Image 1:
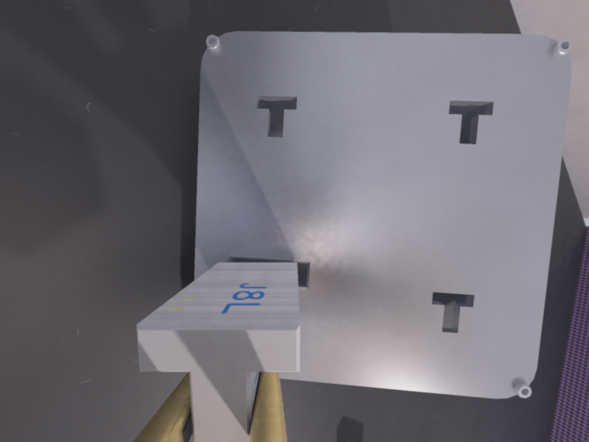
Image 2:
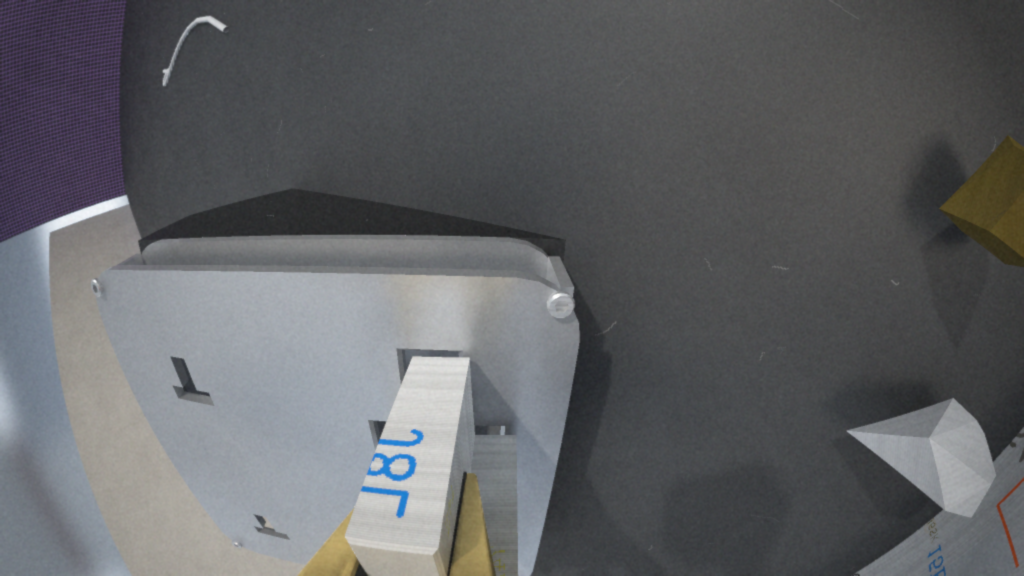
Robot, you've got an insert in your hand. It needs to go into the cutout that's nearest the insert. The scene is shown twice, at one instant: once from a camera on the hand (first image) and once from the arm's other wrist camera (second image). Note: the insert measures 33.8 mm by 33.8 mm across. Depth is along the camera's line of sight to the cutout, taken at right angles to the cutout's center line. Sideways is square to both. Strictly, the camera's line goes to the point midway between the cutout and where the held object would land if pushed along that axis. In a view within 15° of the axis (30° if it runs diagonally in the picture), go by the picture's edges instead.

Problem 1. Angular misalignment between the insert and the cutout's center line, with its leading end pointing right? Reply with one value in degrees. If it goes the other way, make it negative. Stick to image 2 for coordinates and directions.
3.5
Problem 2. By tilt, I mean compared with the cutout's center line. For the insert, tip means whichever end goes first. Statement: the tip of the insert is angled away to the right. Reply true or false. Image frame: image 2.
true
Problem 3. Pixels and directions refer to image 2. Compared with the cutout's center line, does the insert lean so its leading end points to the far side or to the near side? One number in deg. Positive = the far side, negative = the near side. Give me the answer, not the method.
2.0
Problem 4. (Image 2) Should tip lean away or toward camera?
toward
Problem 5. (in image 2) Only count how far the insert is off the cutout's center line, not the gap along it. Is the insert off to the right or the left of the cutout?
It's off to the right.
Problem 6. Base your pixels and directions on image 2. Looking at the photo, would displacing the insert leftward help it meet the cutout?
Yes
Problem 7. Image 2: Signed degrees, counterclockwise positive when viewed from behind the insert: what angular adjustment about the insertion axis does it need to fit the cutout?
-3.0
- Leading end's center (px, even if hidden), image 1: [258, 299]
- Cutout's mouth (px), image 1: [267, 299]
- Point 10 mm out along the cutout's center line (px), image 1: [262, 309]
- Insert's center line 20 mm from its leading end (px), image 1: [248, 325]
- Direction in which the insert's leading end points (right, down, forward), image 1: [0.00, -0.10, 1.00]
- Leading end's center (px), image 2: [447, 413]
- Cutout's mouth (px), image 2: [433, 409]
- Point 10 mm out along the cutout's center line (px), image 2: [429, 437]
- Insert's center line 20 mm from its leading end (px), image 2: [435, 473]
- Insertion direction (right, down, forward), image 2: [-0.05, -0.42, 0.91]
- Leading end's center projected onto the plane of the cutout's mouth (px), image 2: [448, 409]
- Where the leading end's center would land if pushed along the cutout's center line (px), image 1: [259, 298]
